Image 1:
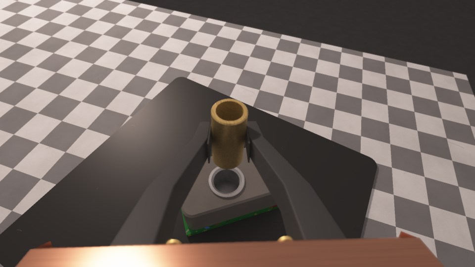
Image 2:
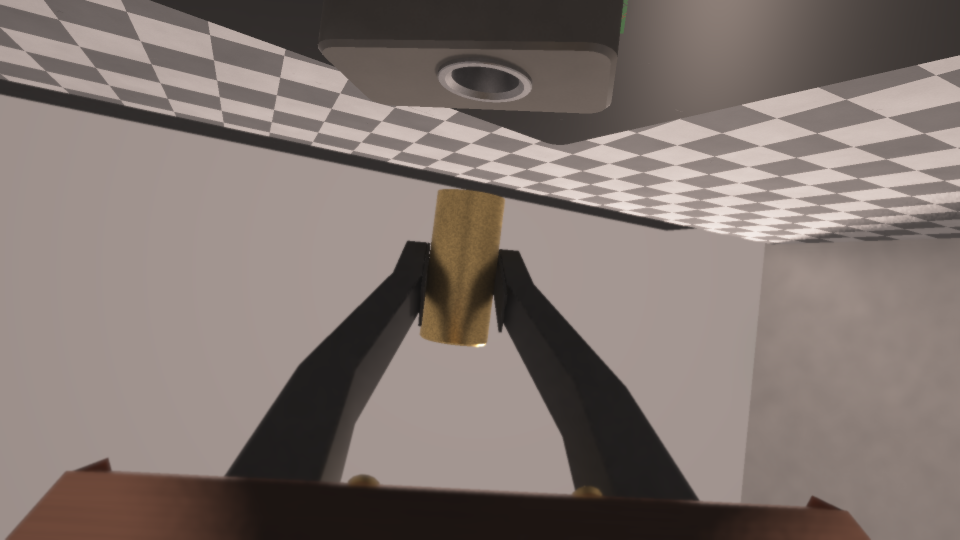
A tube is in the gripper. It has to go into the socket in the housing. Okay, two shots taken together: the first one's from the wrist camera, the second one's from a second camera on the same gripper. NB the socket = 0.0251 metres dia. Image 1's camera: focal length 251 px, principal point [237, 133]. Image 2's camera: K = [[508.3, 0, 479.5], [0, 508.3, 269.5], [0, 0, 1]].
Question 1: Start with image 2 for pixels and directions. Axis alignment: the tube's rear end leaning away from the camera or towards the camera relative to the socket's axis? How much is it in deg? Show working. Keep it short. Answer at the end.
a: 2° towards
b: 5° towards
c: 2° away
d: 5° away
If it were straight, the tube would be seen about 80° from end-on
It's seen about 82° from end-on
Its rear end leans 82 - 80 = 2° away from the camera, so its tip points towards the camera
Final answer: c
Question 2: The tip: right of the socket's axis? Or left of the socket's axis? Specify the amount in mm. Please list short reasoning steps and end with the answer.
Tip at [471, 195], socket at [484, 84]
Gap along the axis ≈ 41.2 mm
Pushed straight in, it lands at [484, 84]
Its miss has a component of 0.0 px right
Scale that way ≈ 2.74 px/mm
Offset = 0.0 / 2.74 = 0.0 mm
Final answer: 0.0 mm
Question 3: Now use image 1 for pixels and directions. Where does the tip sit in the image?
[227, 156]
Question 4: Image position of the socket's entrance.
[226, 179]
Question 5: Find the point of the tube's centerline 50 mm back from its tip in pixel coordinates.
[229, 113]
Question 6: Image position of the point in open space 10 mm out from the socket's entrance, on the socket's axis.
[226, 174]
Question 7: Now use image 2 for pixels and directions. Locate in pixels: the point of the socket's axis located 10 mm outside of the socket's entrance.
[481, 111]
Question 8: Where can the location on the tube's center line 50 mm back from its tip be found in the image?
[454, 332]
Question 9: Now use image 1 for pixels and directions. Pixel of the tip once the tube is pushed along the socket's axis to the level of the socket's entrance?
[226, 179]
